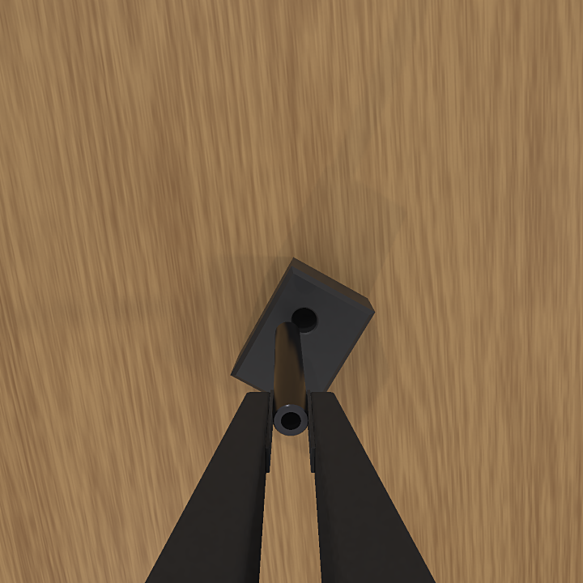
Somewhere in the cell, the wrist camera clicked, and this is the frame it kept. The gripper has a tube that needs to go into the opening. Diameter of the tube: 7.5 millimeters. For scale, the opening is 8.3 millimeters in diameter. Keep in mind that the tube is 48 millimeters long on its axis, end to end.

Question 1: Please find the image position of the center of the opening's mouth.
[304, 320]
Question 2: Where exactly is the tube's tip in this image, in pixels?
[287, 333]
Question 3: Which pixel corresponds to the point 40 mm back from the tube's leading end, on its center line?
[290, 402]
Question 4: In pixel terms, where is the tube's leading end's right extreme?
[299, 334]
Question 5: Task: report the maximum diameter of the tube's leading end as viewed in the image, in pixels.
25 px
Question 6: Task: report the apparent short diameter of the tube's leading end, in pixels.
23 px
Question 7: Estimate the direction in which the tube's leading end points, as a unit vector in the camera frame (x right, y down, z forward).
[-0.02, -0.29, 0.96]
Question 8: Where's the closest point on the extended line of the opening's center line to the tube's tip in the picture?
[303, 329]
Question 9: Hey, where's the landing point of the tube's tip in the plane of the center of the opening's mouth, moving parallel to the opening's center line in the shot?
[288, 324]
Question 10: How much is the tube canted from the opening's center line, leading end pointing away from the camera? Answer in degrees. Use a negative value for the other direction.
-5.3
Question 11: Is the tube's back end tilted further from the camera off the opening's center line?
yes
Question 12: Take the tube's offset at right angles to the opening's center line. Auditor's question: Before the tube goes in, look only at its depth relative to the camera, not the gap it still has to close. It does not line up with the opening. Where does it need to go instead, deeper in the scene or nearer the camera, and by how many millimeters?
Nearer the camera, 2 mm
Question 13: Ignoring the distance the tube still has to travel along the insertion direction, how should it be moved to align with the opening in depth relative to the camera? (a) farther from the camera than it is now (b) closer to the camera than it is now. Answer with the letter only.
b
